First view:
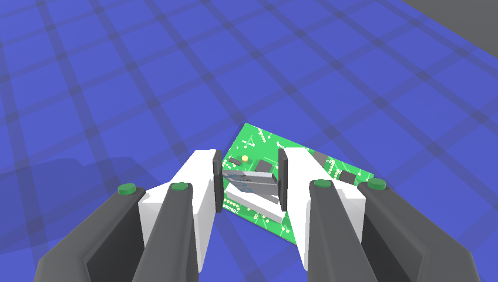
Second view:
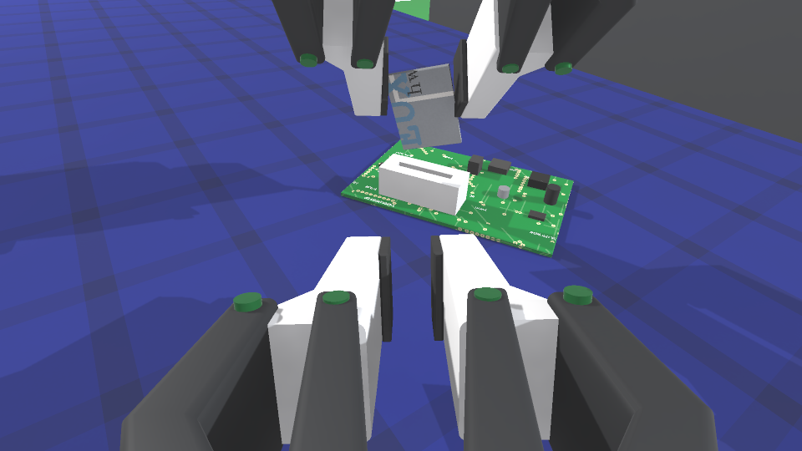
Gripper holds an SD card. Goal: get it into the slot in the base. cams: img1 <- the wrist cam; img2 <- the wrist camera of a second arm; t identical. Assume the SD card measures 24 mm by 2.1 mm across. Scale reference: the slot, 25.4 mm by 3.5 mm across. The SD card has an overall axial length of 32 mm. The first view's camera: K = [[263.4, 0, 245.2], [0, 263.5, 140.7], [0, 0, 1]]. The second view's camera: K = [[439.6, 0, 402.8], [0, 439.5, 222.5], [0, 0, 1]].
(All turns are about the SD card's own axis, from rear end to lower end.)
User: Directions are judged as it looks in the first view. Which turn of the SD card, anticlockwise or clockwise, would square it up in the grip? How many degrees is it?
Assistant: anticlockwise, 11°
